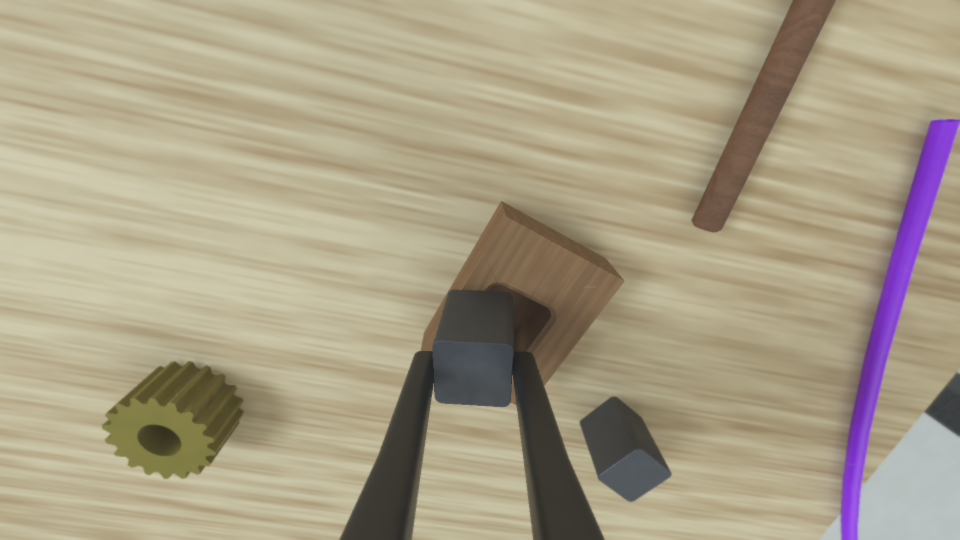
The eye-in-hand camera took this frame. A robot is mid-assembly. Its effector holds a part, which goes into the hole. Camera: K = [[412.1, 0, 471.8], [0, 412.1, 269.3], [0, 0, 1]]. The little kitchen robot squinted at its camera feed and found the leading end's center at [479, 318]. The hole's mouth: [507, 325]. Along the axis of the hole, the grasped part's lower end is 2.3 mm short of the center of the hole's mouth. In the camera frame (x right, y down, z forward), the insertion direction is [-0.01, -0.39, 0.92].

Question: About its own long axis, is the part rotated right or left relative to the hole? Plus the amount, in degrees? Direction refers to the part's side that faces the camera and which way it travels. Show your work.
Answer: Across its leading end, its midline runs from [447, 317] to [511, 320]
Matched to the hole, that would run from [451, 304] to [507, 332]
So it's rolled about 29° left
Answer: 29° left

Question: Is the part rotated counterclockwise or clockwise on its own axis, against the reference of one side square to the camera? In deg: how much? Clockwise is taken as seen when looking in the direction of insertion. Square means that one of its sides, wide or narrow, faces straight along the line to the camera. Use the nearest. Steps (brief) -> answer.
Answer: Across its leading end, its midline runs from [447, 317] to [511, 320]
Square to the camera, that would run from [447, 314] to [511, 322]
So it's rolled about 5° counterclockwise
Answer: 5° counterclockwise

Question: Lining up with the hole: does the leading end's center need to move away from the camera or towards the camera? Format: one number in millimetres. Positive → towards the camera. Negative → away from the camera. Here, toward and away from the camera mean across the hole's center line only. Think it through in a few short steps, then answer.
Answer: Leading end at [479, 318], hole at [507, 325]
Gap along the axis ≈ 2.3 mm
Pushed straight in, it lands at [479, 315]
Its miss has a component of 13.8 px towards the camera
Scale that way ≈ 2.64 px/mm
Offset = 13.8 / 2.64 = 5.2 mm
Answer: -5.2

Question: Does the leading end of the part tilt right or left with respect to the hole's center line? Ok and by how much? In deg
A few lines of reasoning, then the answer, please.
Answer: Leading end at [479, 318]
20 mm back along its center line: [474, 356]
If it were straight, that would be at [481, 354]
The difference has a component of 6.8 px left
At about 3.6 px/mm, that's 6.8 / 3.6 = 1.9 mm
Its tail end leans asin(1.9 / 20) = 5° that way, so its leading end points right
Answer: 5° right

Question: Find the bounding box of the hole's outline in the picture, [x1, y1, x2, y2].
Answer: [460, 282, 556, 365]

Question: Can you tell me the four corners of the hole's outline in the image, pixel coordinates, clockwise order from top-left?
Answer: [494, 282], [556, 313], [519, 365], [460, 337]

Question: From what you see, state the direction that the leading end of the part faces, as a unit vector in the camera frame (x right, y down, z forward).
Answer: [0.08, -0.42, 0.90]

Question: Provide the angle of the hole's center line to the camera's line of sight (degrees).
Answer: 31

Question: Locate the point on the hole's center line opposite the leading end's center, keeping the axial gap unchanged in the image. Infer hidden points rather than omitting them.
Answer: [508, 329]

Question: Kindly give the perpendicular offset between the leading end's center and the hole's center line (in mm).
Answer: 10.3

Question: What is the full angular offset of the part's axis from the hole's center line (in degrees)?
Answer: 6
